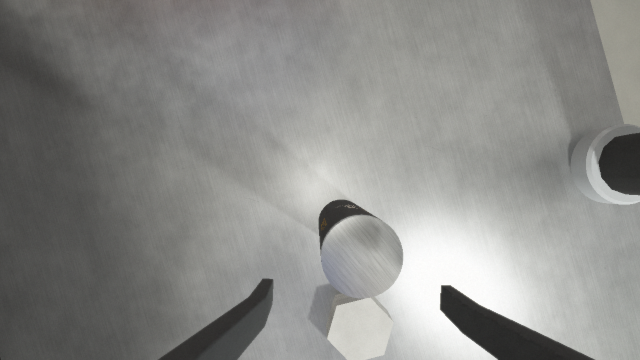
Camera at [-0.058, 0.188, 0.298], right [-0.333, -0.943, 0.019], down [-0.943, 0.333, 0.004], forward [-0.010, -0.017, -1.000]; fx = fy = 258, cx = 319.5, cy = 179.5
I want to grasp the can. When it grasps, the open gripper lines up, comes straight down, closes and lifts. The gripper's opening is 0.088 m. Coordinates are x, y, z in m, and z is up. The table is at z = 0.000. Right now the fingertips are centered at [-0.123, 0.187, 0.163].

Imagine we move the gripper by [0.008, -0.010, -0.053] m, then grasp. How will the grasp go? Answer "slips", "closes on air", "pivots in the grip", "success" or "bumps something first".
success
